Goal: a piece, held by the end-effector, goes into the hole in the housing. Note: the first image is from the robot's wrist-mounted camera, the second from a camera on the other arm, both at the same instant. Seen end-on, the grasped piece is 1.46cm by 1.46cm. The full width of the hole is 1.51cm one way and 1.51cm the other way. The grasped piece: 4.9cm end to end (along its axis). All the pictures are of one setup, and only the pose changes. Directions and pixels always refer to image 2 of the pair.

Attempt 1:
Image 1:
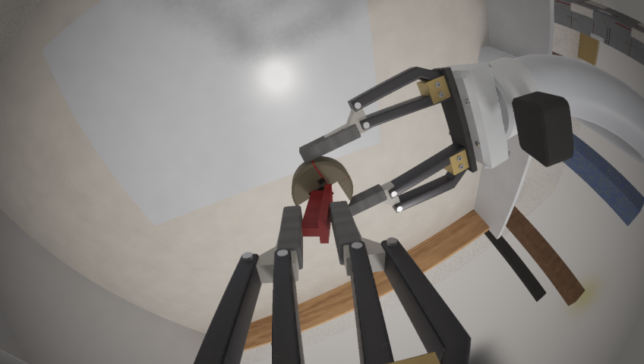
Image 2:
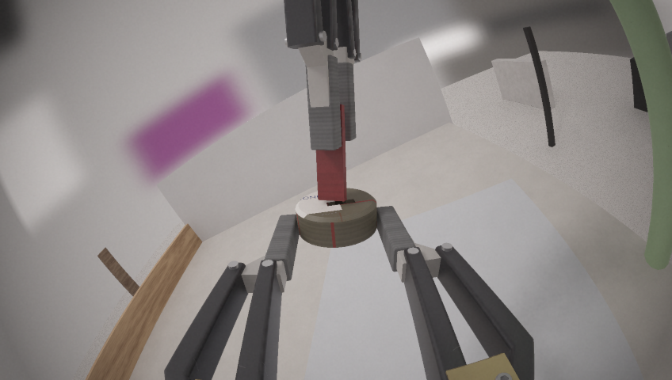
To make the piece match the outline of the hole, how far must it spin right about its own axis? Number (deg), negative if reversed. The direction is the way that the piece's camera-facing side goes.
28
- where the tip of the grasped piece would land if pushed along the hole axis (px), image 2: (335, 200)
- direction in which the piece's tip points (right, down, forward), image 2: [0.03, 0.98, 0.18]

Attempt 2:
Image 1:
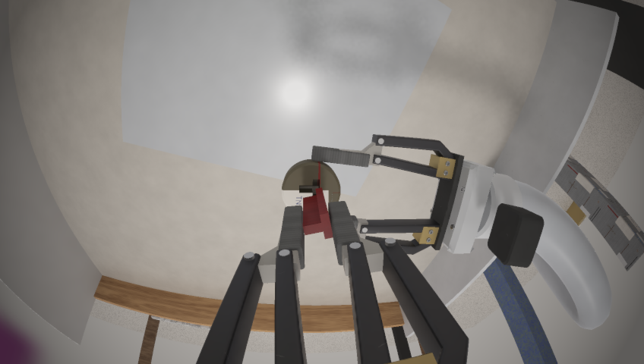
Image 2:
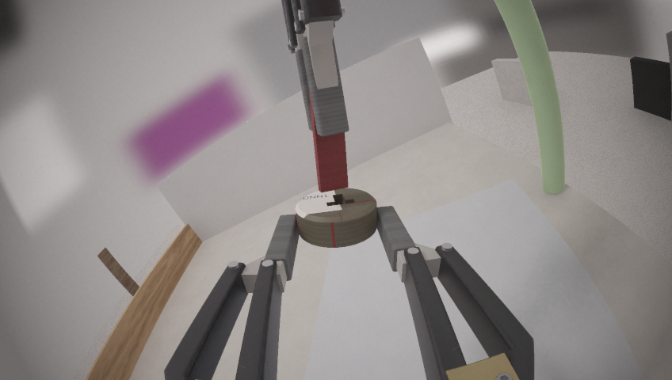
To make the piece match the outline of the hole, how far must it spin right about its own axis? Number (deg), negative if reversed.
-12
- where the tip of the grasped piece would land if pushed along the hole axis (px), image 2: (331, 202)
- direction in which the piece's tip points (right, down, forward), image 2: [0.08, 0.94, 0.34]

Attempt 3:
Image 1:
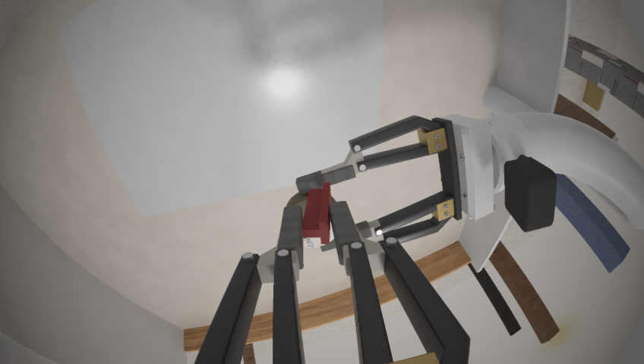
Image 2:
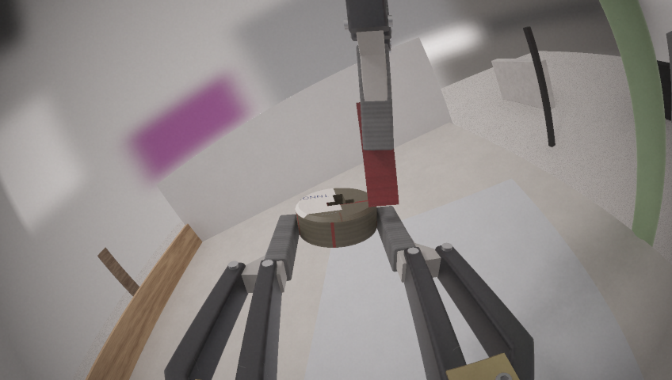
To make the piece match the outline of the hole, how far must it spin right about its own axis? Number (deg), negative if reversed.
19
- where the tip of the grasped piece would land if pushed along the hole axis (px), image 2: (384, 206)
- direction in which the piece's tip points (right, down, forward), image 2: [0.13, 0.97, 0.20]

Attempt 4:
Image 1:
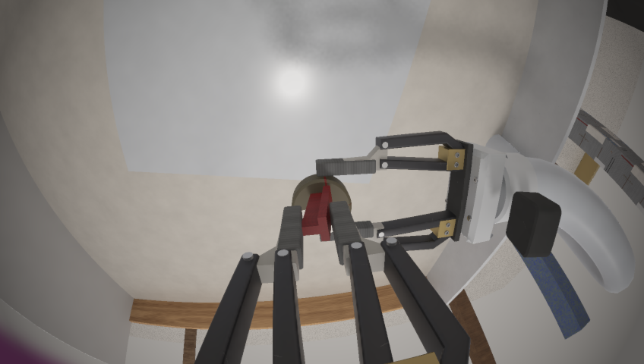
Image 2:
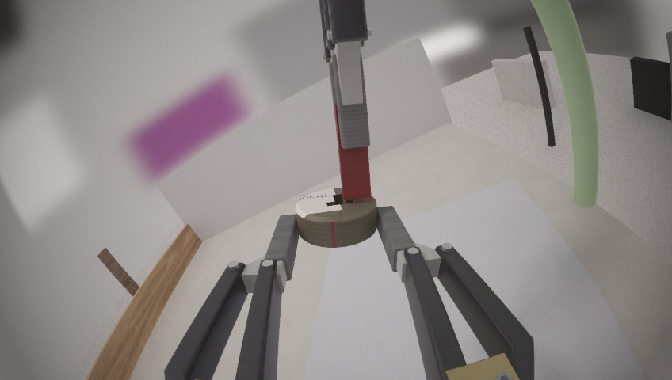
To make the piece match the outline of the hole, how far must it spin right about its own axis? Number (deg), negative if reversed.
0
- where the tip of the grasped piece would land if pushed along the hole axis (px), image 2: (355, 198)
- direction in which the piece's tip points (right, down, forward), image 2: [0.09, 0.97, 0.22]
